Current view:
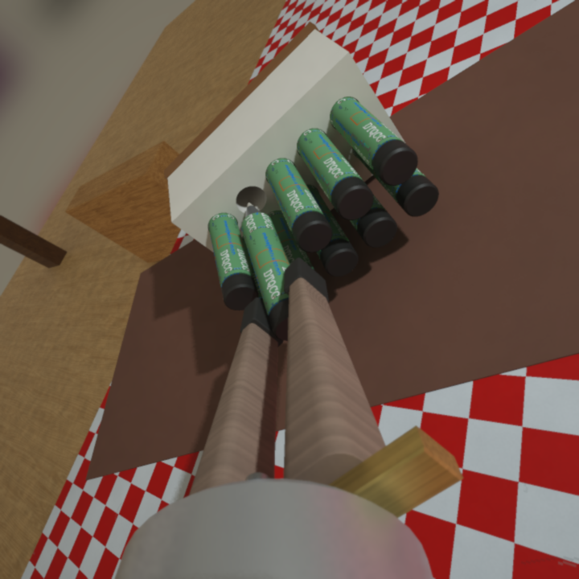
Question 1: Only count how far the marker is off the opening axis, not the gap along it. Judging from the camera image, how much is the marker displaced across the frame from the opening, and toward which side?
2.2 mm toward the left
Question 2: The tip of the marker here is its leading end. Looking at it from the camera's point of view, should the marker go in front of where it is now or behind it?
front
